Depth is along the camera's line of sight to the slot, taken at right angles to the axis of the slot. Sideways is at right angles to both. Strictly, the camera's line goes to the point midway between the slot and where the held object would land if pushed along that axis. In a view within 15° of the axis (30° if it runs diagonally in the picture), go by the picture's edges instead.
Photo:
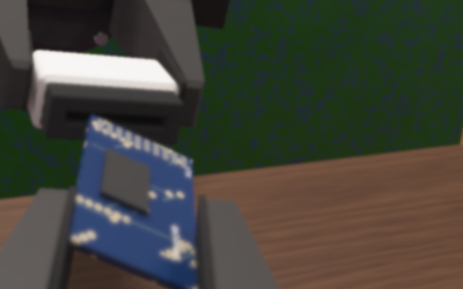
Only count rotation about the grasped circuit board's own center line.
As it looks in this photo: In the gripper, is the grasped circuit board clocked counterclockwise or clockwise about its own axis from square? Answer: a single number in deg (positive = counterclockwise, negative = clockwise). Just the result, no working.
-23.6

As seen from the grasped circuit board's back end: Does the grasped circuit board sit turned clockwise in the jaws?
yes
